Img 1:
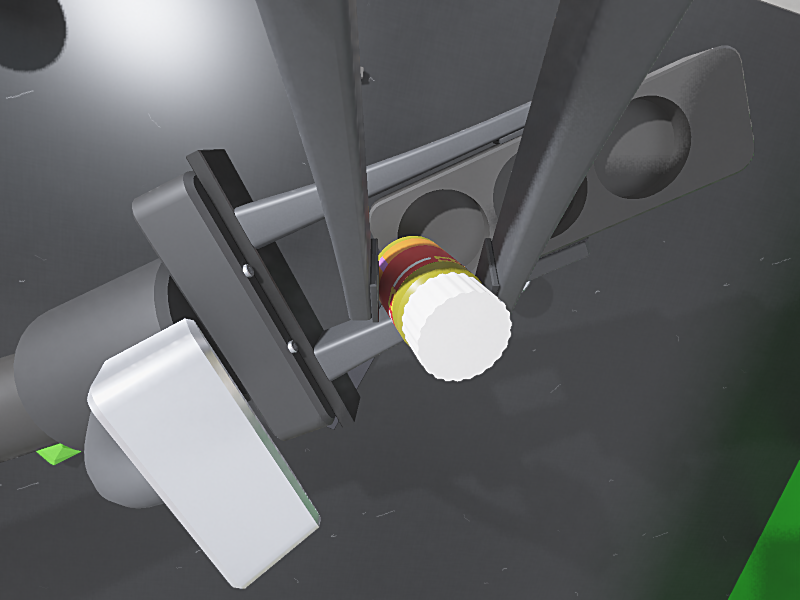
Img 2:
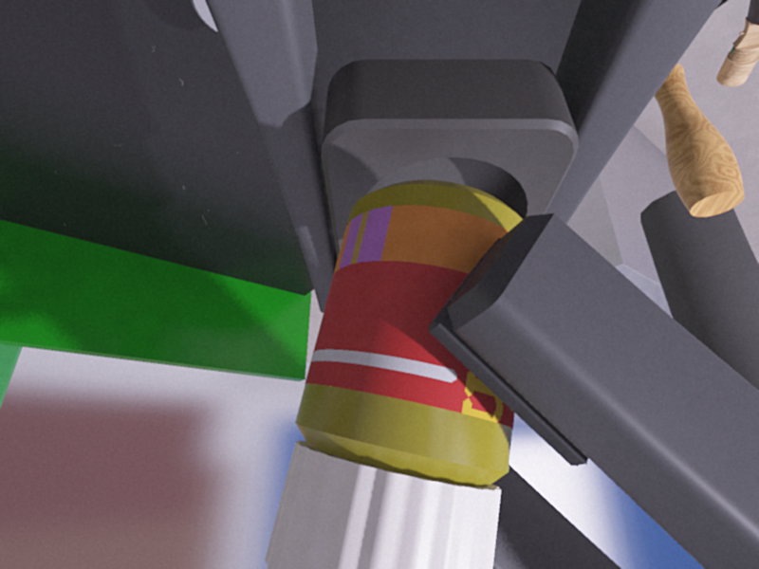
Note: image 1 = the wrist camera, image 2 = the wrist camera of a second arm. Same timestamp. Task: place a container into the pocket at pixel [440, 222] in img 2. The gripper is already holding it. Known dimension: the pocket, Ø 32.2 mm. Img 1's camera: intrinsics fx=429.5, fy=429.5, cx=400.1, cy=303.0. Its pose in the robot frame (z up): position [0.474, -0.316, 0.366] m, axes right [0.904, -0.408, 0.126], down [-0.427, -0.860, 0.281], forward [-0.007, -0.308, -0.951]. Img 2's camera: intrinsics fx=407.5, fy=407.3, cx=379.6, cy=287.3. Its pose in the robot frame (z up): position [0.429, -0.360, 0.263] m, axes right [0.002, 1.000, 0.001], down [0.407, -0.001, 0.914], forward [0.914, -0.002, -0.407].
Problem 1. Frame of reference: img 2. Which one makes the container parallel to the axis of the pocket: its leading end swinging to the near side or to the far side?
Far side
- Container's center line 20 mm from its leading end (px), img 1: [429, 296]
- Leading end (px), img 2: [439, 224]
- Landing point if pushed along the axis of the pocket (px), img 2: [433, 160]
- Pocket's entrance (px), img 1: [443, 236]
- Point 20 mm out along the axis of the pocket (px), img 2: [449, 315]
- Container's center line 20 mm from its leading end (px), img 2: [414, 360]
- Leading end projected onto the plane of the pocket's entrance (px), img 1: [406, 262]

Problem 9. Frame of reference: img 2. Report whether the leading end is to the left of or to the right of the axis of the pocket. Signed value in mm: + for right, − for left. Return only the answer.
-0.2
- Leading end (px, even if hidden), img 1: [408, 272]
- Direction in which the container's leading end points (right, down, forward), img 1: [-0.29, -0.41, 0.86]
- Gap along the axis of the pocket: 13.1 mm

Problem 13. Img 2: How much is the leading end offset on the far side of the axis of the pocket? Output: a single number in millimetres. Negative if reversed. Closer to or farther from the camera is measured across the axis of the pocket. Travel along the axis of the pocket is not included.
-15.8

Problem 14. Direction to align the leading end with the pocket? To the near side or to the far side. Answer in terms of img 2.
Far side
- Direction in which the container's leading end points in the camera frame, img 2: [0.21, -0.93, 0.31]
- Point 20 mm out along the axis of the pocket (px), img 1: [451, 248]

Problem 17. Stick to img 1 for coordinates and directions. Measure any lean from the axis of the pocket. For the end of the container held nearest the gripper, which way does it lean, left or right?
right
